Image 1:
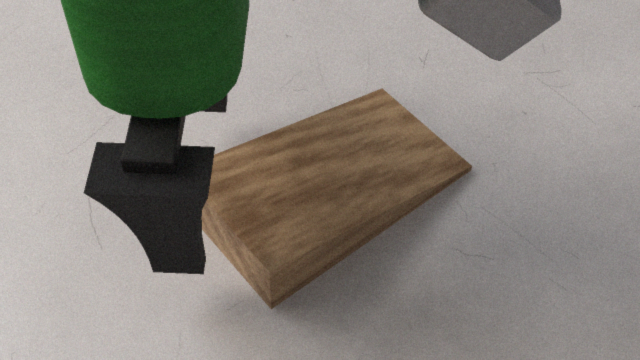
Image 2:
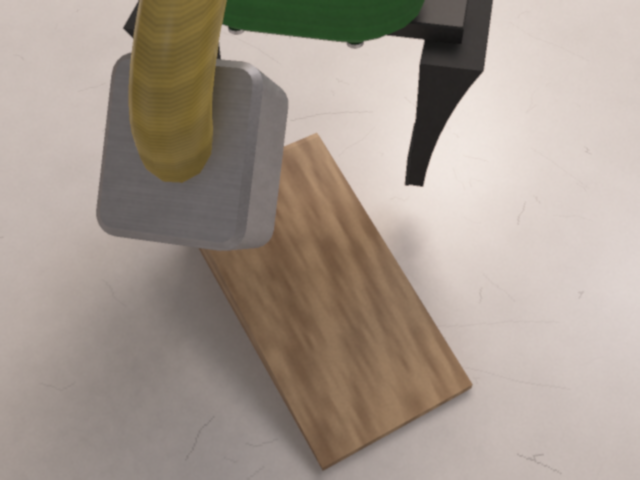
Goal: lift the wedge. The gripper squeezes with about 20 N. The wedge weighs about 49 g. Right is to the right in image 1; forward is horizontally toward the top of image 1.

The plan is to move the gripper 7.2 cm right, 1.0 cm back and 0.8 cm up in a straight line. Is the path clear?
No.
